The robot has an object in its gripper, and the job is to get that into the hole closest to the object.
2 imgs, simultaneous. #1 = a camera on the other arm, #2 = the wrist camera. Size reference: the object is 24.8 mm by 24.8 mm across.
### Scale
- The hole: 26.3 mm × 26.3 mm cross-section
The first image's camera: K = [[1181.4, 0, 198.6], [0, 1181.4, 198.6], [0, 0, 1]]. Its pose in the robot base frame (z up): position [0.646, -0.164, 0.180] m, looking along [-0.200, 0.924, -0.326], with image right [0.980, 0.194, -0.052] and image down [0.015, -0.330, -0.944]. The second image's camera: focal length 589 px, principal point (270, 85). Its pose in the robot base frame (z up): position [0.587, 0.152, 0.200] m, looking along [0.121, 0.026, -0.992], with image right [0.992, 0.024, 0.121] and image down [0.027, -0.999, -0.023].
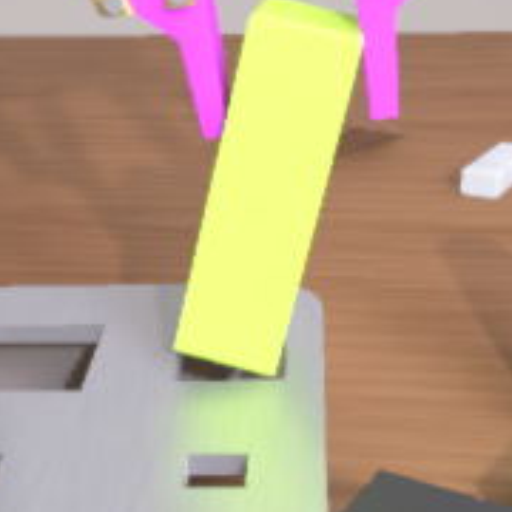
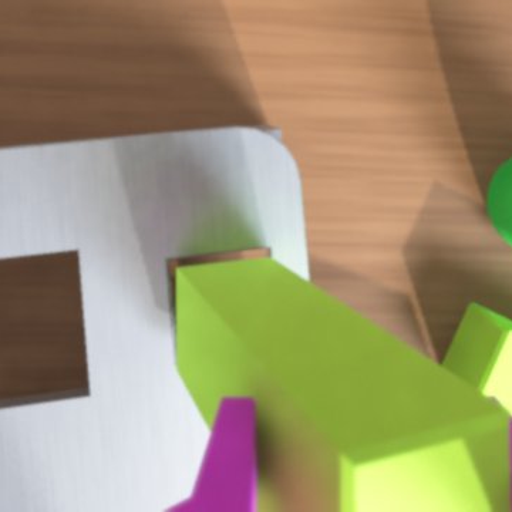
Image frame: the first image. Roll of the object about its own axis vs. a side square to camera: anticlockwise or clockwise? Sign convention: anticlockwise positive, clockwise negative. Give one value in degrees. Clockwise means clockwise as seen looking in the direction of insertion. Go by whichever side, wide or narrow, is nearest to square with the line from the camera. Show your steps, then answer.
Across its leading end, its midline runs from (187, 331) to (273, 355)
Square to the camera, that would run from (186, 332) to (274, 354)
So it's rolled about 2° clockwise
Answer: -2
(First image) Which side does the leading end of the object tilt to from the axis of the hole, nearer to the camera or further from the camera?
Further
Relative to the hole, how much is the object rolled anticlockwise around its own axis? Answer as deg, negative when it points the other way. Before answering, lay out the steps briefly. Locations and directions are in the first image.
Across its leading end, its midline runs from (187, 331) to (273, 355)
Matched to the hole, that would run from (186, 333) to (274, 353)
So it's rolled about 5° clockwise
Answer: -5
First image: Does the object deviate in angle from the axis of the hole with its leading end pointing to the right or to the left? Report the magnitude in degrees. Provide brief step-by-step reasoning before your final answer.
Leading end at (230, 343)
50 mm back along its center line: (276, 158)
If it were straight, that would be at (221, 151)
The difference has a component of 54.8 px to the right
At about 4.25 px/mm, that's 54.8 / 4.25 = 12.9 mm
Its rear end leans asin(12.9 / 50) = 15° that way, so its leading end points to the left
Answer: 15 deg left
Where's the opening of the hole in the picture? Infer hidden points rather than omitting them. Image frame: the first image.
(231, 354)
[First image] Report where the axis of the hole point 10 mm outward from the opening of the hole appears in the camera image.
(229, 318)
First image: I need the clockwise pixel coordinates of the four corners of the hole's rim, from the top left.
(184, 332), (284, 331), (282, 378), (173, 379)
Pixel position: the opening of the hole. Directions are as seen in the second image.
(223, 305)
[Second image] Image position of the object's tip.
(223, 310)
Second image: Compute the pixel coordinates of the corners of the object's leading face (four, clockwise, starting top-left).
(180, 270), (264, 260), (265, 348), (180, 362)
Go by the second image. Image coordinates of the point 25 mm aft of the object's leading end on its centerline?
(259, 348)
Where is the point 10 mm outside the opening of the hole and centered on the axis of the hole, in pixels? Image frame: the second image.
(225, 319)
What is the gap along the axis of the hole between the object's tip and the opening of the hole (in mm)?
3.1
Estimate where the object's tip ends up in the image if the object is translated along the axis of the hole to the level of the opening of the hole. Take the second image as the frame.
(223, 306)
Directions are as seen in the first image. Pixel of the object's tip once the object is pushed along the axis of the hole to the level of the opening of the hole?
(230, 354)
